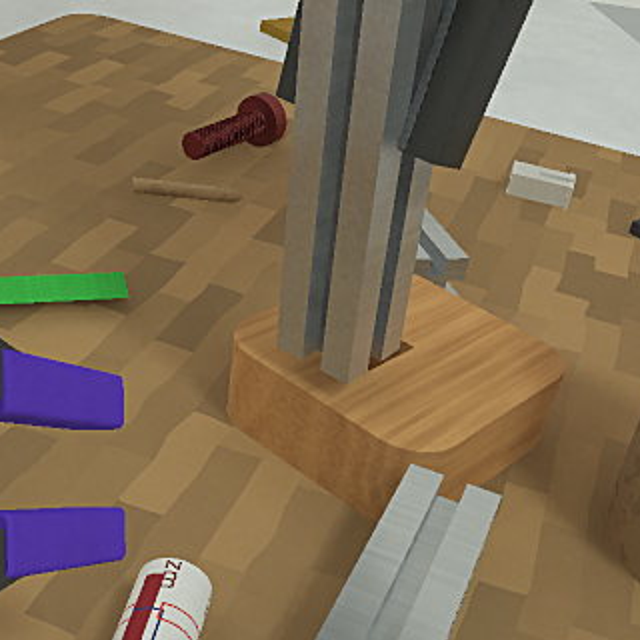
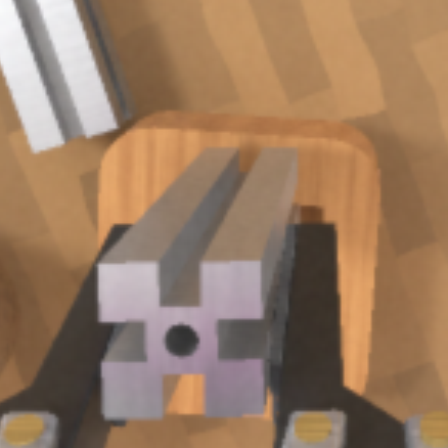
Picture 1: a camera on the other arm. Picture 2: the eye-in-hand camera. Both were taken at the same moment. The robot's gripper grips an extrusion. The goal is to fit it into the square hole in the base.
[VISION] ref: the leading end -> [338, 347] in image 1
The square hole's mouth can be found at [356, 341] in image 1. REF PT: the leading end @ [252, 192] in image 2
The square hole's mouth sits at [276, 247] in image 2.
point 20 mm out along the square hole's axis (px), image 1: [370, 266]
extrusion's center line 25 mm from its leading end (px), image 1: [351, 246]
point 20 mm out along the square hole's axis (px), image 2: [268, 278]
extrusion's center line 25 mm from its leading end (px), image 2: [240, 218]
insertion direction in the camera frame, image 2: [-0.02, -0.17, 0.98]
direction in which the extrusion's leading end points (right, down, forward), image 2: [-0.03, -0.11, 0.99]
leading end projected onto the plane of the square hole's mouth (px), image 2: [255, 184]
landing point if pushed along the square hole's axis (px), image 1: [334, 371]
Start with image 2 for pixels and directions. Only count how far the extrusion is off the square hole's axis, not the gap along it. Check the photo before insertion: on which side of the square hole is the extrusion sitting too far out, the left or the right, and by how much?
The left, 8.9 mm
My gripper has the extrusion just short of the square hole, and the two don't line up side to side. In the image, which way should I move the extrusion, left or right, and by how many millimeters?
Right, 8.9 mm
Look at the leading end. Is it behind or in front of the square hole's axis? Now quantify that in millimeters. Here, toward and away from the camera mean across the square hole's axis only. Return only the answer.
12.6 mm in front
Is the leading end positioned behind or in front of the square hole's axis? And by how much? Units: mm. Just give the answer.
12.6 mm in front
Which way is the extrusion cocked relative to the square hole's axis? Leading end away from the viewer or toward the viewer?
away
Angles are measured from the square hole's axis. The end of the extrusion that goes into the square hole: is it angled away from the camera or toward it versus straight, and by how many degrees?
Away from the camera, 3°
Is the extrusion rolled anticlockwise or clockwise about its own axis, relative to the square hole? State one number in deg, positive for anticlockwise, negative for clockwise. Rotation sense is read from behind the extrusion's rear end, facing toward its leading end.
+4
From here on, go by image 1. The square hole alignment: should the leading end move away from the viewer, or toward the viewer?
away
